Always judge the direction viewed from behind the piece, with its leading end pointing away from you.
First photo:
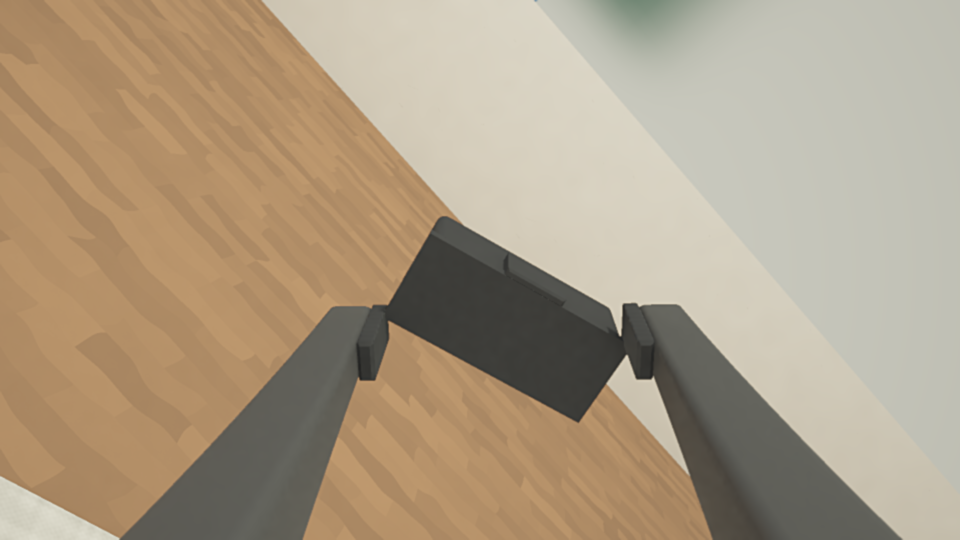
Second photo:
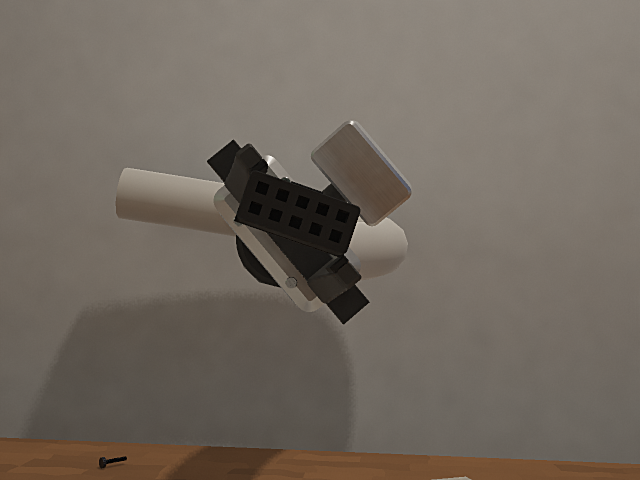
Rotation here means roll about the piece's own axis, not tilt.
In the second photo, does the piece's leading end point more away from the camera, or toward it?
Toward

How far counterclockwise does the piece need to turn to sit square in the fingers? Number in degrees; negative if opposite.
31

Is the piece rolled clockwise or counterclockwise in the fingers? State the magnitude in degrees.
Clockwise, 31°
